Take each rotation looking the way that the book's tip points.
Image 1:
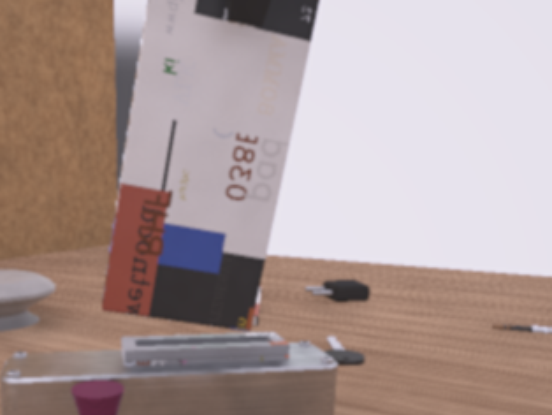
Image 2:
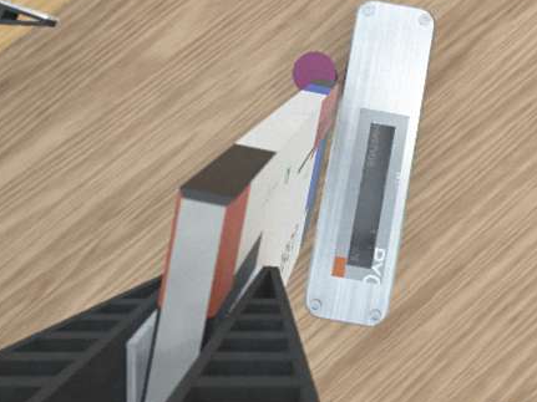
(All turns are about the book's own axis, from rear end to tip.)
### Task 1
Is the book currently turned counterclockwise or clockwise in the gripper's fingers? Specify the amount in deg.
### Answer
Clockwise, 11 degrees

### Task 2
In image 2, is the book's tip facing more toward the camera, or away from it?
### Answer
Away

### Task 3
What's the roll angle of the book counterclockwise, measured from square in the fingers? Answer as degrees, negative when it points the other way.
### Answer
-11
